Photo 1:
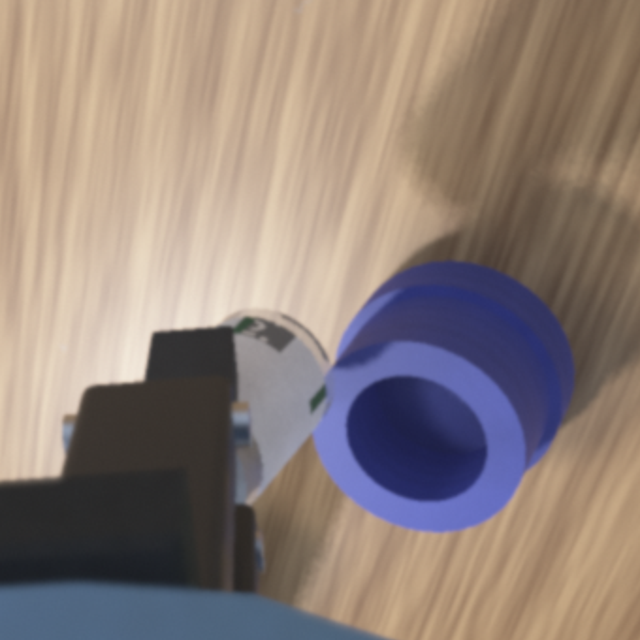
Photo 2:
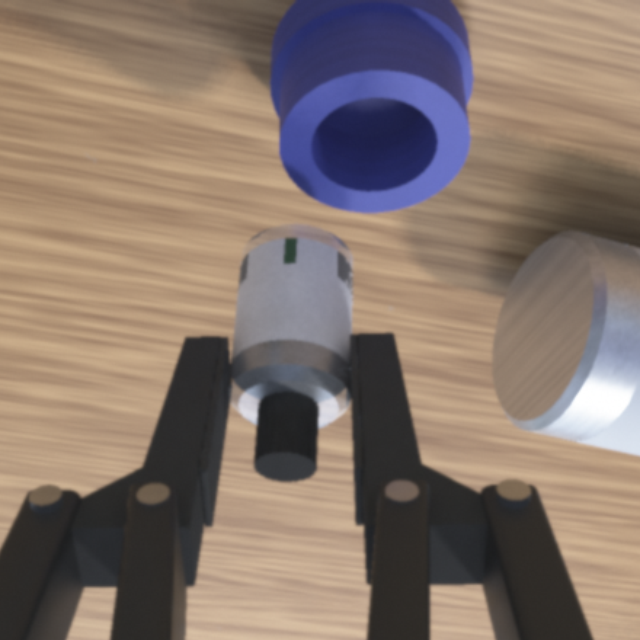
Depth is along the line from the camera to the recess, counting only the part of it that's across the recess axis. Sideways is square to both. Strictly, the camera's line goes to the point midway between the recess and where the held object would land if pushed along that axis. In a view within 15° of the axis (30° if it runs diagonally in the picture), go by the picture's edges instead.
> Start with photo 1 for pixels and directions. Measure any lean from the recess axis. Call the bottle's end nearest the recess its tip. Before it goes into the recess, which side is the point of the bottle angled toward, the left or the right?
It's angled toward the right.
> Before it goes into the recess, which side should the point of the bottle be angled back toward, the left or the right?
It should be angled back toward the left.
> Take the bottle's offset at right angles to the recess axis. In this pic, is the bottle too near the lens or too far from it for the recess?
Too near
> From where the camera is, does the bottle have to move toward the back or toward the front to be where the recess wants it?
back
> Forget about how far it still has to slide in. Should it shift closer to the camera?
No
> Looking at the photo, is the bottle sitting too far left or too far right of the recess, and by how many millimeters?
Too far left, 25 mm
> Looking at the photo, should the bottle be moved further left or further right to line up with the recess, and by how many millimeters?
Further right, 25 mm
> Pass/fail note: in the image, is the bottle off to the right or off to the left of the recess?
Off to the left
